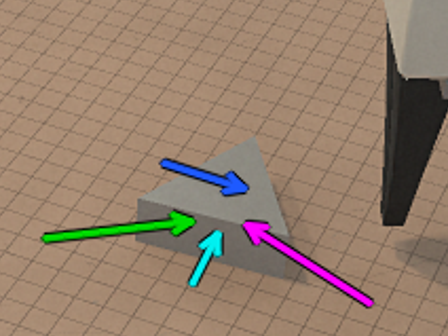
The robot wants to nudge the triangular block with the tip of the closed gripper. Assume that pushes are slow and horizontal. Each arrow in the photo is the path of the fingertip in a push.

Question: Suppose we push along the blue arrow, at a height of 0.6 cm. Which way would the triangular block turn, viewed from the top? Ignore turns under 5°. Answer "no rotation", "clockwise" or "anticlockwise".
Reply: clockwise
